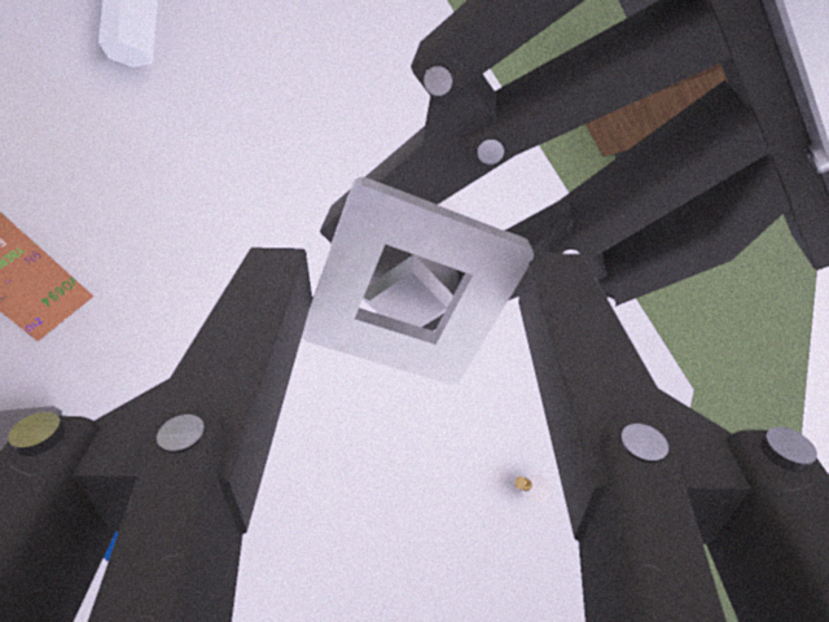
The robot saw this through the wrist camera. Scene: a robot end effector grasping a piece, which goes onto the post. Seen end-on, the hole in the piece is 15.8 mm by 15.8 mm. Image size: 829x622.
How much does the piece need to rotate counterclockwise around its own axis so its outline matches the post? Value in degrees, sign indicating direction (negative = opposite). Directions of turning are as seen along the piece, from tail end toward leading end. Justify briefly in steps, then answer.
Across its leading end, its midline runs from (327, 256) to (490, 311)
Matched to the post, that would run from (351, 222) to (463, 339)
So it's rolled about 29° counterclockwise
Answer: -29
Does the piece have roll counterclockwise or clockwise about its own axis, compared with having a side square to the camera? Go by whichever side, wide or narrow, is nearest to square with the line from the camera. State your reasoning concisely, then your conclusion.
Across its leading end, its midline runs from (327, 256) to (490, 311)
Square to the camera, that would run from (323, 288) to (499, 282)
So it's rolled about 24° clockwise
Answer: clockwise
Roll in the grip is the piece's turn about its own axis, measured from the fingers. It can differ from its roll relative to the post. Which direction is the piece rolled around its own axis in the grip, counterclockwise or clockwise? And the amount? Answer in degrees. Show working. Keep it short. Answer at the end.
Across its leading end, its midline runs from (327, 256) to (490, 311)
Square in the fingers, that would run from (323, 285) to (499, 285)
So it's rolled about 21° clockwise
Answer: clockwise, 21°
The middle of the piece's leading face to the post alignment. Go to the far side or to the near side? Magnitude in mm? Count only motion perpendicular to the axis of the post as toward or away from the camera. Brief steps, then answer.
Leading end at (411, 285), post at (408, 304)
Gap along the axis ≈ 7.7 mm
Pushed straight on, it lands at (412, 261)
Its miss has a component of 42.7 px to the near side
Scale that way ≈ 4.11 px/mm
Offset = 42.7 / 4.11 = 10.4 mm
Answer: far side, 10.4 mm
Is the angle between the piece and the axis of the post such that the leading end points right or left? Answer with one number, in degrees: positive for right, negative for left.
-2
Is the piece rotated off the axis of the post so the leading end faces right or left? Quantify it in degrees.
left, 2°
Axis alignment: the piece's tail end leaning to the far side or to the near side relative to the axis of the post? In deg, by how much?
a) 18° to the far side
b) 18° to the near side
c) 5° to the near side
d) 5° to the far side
c
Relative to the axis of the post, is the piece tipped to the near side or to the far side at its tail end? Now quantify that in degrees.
near side, 5°
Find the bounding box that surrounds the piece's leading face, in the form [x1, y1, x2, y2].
[302, 173, 531, 372]
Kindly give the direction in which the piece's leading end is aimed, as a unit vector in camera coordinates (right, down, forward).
[-0.02, -0.55, 0.83]
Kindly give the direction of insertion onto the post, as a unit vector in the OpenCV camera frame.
[0.01, -0.63, 0.78]
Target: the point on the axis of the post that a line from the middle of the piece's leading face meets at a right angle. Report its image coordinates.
(407, 329)
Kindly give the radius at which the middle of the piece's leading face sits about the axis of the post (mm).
10.4 mm
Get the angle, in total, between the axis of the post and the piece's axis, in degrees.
6°
